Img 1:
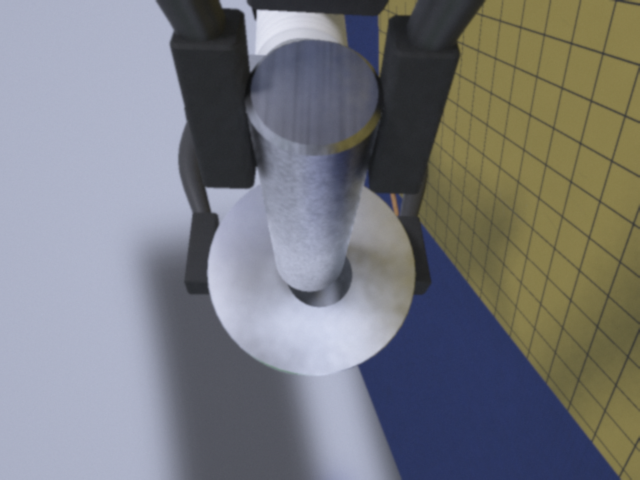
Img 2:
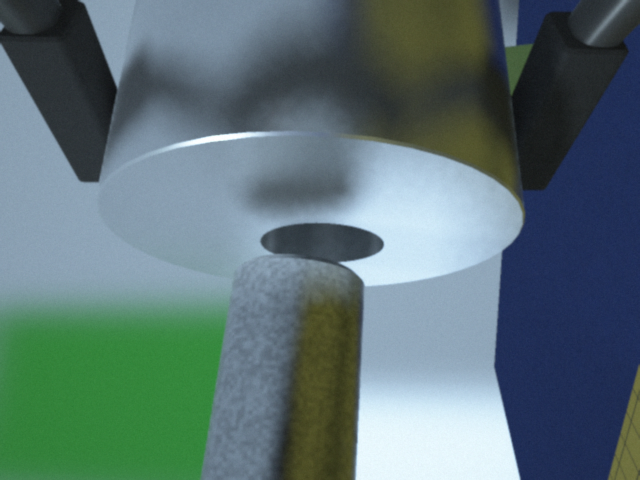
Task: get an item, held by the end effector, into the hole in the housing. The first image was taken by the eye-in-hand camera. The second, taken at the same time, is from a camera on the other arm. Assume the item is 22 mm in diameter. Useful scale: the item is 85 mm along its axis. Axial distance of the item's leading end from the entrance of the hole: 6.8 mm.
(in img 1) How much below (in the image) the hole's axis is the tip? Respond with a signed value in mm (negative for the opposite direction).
-3

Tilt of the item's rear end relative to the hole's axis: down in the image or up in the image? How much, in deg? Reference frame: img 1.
4° up

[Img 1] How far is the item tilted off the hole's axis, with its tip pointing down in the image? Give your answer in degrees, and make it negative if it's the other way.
4

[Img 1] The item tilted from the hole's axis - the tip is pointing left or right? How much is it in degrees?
3° right
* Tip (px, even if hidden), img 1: (309, 259)
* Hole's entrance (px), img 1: (319, 273)
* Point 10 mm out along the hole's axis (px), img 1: (322, 267)
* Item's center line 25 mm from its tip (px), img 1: (310, 230)
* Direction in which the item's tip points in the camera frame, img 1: [-0.03, 0.35, 0.94]
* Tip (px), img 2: (300, 276)
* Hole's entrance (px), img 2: (322, 245)
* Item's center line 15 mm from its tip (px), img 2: (290, 366)
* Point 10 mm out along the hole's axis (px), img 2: (320, 299)
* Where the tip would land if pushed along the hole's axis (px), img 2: (301, 238)
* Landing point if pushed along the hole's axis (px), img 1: (308, 263)

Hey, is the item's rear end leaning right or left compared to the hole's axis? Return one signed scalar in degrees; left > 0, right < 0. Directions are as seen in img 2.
3

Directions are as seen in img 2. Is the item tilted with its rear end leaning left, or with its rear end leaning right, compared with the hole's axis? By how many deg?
3° left

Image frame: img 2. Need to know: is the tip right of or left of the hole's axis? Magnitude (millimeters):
4 mm left

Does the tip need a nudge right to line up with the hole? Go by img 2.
Yes
